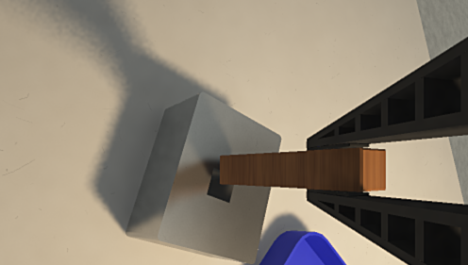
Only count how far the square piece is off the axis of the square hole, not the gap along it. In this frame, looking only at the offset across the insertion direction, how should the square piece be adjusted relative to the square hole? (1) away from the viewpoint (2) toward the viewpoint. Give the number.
2
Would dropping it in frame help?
Yes
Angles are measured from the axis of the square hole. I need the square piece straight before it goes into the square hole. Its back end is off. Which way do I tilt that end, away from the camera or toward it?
Away from the camera.
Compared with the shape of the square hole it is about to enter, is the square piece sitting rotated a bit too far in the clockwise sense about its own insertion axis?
No
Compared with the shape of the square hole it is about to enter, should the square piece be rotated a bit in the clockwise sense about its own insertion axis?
Yes
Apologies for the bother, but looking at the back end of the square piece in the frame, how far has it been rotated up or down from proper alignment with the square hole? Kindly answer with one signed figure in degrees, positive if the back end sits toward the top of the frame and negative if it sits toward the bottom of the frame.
-5°
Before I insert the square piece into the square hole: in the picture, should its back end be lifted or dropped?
Lifted
